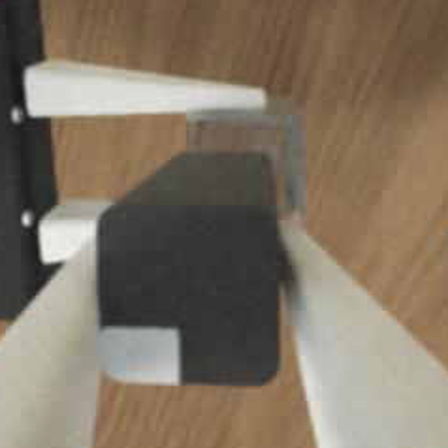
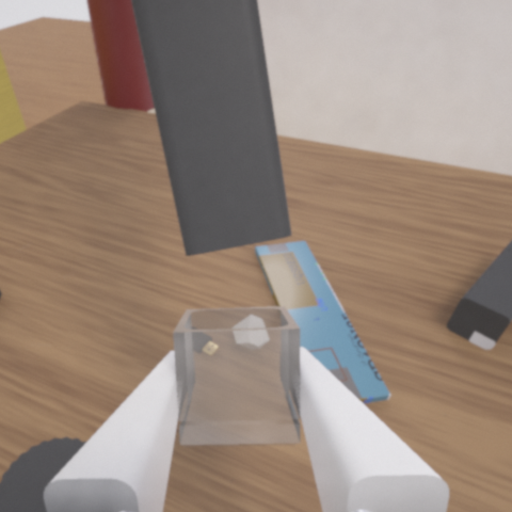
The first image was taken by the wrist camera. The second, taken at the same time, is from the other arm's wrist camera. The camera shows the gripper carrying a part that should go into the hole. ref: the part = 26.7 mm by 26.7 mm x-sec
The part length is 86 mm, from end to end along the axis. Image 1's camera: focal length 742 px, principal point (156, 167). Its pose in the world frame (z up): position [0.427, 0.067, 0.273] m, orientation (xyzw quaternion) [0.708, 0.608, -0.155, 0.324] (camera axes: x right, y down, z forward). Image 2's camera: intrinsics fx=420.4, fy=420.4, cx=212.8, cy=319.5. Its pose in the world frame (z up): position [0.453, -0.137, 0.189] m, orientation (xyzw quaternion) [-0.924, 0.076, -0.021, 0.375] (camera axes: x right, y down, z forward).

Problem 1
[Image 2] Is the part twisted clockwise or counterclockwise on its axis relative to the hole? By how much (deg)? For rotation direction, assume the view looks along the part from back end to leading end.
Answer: Clockwise, 1°
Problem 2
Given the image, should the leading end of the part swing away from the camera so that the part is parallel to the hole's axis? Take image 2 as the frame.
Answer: No
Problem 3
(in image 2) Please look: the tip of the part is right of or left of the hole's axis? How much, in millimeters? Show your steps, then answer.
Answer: Leading end at (238, 241), hole at (235, 317)
Gap along the axis ≈ 22.4 mm
Pushed straight in, it lands at (240, 323)
Its miss has a component of 4.6 px right
Scale that way ≈ 3.46 px/mm
Offset = 4.6 / 3.46 = 1.3 mm
Final answer: Right, 1.3 mm
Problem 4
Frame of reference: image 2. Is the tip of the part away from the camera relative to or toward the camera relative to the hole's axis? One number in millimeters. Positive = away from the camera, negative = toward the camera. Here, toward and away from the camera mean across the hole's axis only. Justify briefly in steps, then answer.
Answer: Image 2: leading end at (238, 241), hole at (235, 317)
Image 1: leading end at (220, 203), hole at (245, 174)
Let g be the gap along the axis, d the offset away from image 2's camera, and s the offset to the right in image 2
s ≈ 1.3 mm
In image 2 it looks 20.5 mm out along the axis: 0.98 g + 0.2 d = 20.5
In image 1 it looks -7.6 mm across the axis (right is positive): 0.99 d - 0.15 s = -7.6
Solving: g = 22.4 mm, d = -7.5 mm
Final answer: -7.5
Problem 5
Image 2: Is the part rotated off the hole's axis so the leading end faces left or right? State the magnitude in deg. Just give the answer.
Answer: Right, 9°
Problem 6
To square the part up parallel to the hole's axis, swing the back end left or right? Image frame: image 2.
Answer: Right
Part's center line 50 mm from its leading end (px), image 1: (206, 243)
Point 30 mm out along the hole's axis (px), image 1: (251, 206)
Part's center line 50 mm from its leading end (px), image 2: (200, 33)
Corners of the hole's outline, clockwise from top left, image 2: (192, 310), (279, 307), (291, 327), (181, 330)
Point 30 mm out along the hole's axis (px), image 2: (232, 214)
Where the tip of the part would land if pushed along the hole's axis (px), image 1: (219, 179)
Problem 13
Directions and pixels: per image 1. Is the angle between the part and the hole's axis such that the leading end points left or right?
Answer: Right
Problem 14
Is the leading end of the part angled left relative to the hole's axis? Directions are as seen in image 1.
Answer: No
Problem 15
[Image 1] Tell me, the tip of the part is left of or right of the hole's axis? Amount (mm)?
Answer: Left, 7.5 mm
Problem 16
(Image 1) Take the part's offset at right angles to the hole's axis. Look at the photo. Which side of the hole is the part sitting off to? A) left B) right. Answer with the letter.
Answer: A
